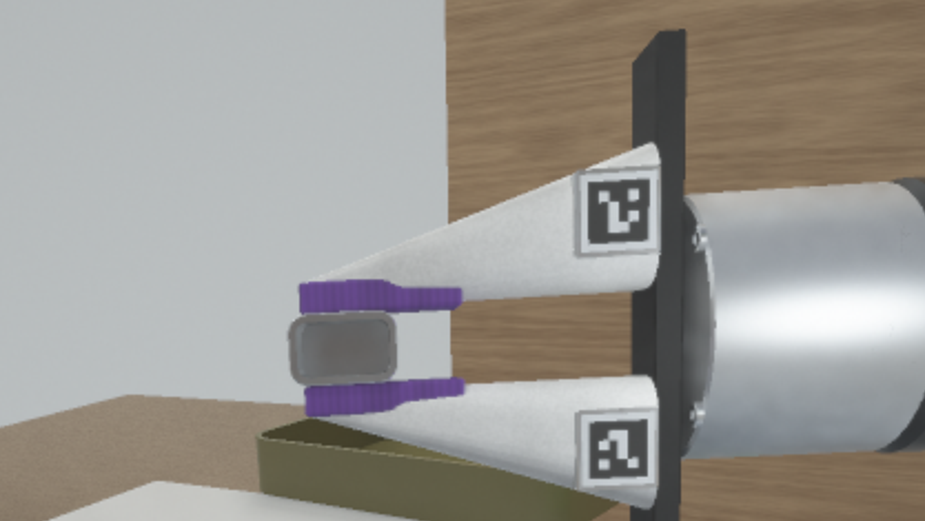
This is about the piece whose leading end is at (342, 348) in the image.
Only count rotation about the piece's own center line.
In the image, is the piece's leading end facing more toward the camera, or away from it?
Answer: toward
